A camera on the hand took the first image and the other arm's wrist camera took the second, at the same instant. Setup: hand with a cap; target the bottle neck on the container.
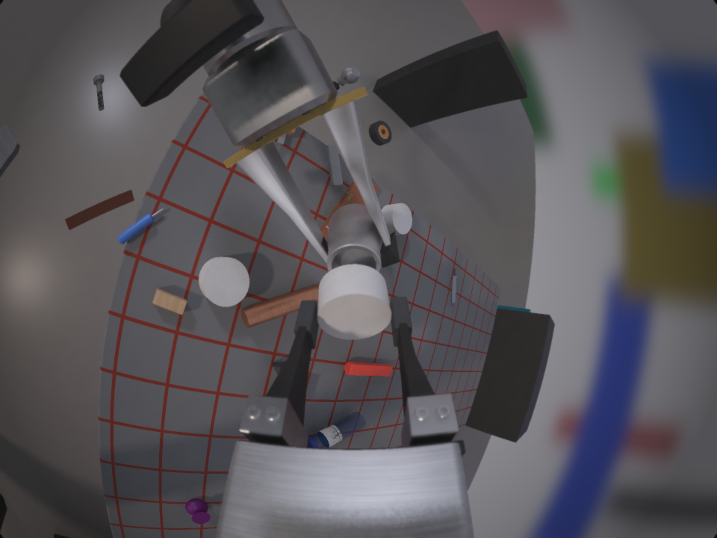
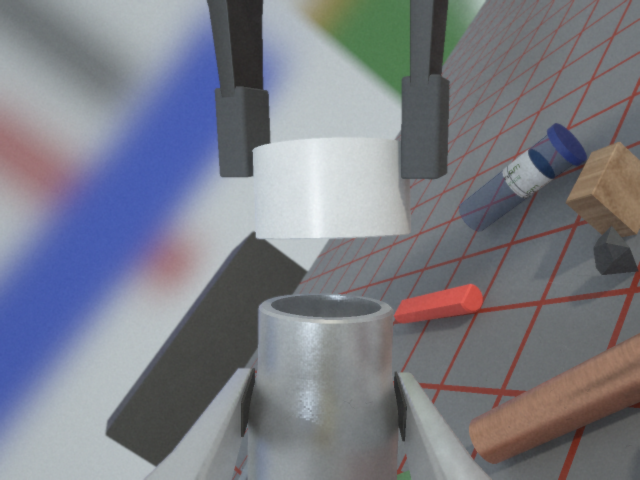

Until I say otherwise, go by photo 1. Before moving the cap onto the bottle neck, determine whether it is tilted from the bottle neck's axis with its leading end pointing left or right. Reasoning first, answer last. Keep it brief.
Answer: Leading end at (352,289)
20 mm back along its center line: (354,312)
If it were straight, that would be at (352,312)
The difference has a component of 2.1 px right
At about 1.63 px/mm, that's 2.1 / 1.63 = 1.3 mm
Its tail end leans asin(1.3 / 20) = 4° that way, so its leading end points left
So: left

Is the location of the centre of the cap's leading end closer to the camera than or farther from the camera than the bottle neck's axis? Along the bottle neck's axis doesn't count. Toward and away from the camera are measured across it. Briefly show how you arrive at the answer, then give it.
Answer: Photo 1: leading end at (352,289), bottle neck at (353,266)
Photo 2: leading end at (333,235), bottle neck at (326,305)
Let g be the gap along the axis, d the offset away from photo 1's camera, and s the offset to the right in photo 1
s ≈ -0.5 mm
In photo 1 it looks 15.1 mm out along the axis: 0.65 g + 0.76 d = 15.1
In photo 2 it looks 20.1 mm out along the axis: 0.98 g + 0.18 d + 0.09 s = 20.1
Solving: g = 20.1 mm, d = 2.7 mm
So: farther

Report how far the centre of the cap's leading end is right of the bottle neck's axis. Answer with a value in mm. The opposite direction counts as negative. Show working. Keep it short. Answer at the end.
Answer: Leading end at (352,289), bottle neck at (353,266)
Gap along the axis ≈ 20.1 mm
Pushed straight on, it lands at (353,269)
Its miss has a component of 0.7 px left
Scale that way ≈ 1.4 px/mm
Offset = 0.7 / 1.4 = 0.5 mm
So: -0.5

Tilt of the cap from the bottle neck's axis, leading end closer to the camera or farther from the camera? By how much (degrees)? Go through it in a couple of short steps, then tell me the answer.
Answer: If it were straight, the cap would be seen about 45° from end-on
It's seen about 46° from end-on
Its tail end leans 46 - 45 = 1° farther from the camera, so its leading end points closer to the camera
So: closer, 1 degree
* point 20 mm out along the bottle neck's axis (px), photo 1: (353,286)
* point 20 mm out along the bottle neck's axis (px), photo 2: (327,236)
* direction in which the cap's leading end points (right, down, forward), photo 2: [0.03, 1.00, 0.06]
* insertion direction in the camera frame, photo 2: [-0.02, 1.00, 0.10]
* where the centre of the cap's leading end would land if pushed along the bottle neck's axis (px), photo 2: (331,303)

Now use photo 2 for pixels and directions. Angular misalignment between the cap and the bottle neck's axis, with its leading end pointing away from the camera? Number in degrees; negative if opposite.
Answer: -2

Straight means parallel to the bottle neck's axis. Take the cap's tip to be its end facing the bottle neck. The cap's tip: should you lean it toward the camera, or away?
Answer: away
